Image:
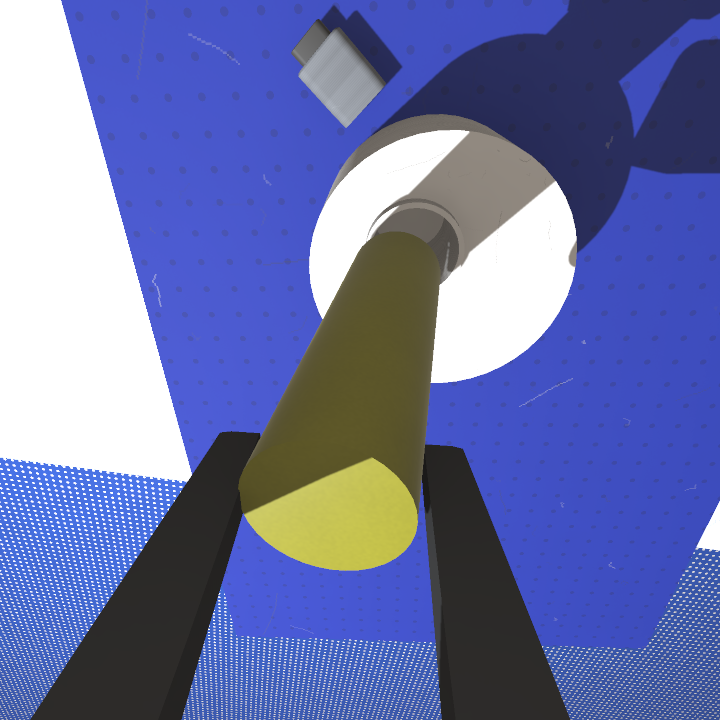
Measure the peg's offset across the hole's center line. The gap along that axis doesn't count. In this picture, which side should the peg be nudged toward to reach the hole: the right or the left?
It should be nudged toward the right.

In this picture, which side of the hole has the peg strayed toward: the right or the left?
It has strayed toward the left.

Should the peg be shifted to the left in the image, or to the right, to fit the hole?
It should be shifted to the right.

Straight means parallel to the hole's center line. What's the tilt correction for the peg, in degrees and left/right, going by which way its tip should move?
7° left

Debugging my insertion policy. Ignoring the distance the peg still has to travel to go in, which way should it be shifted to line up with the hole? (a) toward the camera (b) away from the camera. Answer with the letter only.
a

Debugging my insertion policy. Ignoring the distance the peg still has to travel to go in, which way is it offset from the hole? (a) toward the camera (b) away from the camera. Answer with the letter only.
b
